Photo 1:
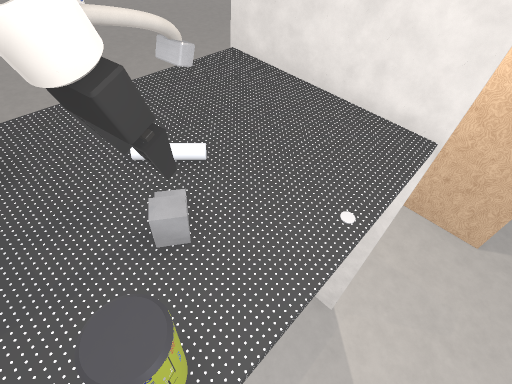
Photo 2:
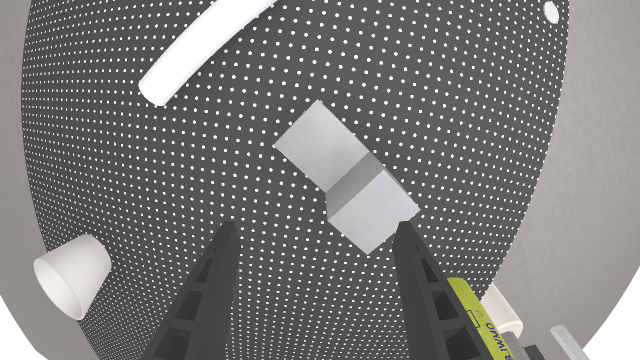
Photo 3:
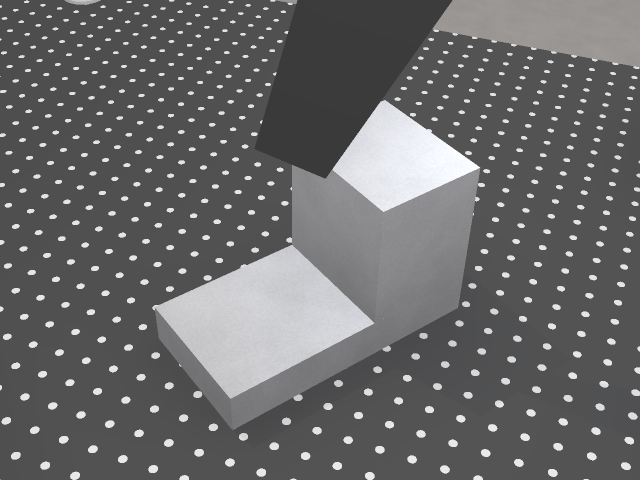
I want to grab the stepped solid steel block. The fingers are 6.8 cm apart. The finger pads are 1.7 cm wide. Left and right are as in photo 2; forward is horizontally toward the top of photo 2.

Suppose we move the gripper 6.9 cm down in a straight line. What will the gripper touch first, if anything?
The stepped solid steel block
